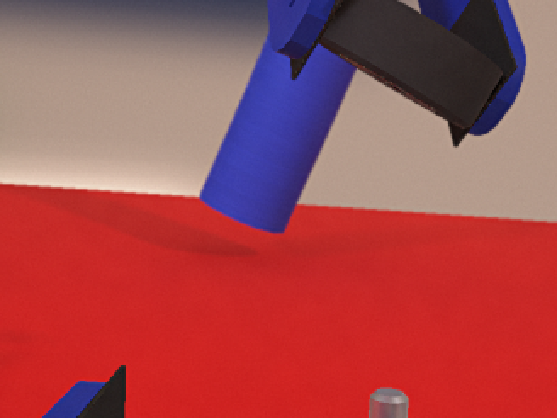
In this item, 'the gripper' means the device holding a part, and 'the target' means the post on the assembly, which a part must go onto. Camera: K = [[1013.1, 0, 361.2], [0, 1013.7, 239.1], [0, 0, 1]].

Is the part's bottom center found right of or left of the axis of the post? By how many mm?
Left, 4.5 mm

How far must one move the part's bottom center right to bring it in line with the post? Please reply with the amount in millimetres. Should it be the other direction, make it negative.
4.5

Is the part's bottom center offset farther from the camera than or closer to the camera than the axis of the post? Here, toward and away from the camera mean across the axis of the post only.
Farther

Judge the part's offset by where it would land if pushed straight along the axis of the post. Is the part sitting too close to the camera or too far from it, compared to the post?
Too far

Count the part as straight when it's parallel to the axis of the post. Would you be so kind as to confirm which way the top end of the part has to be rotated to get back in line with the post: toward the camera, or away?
Toward

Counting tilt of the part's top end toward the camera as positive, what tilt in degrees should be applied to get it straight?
2°
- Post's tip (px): (389, 392)
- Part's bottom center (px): (388, 83)
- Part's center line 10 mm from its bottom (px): (418, 31)
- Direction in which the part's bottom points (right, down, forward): [-0.51, 0.86, 0.11]
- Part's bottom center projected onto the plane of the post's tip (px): (364, 373)
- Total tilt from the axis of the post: 26°
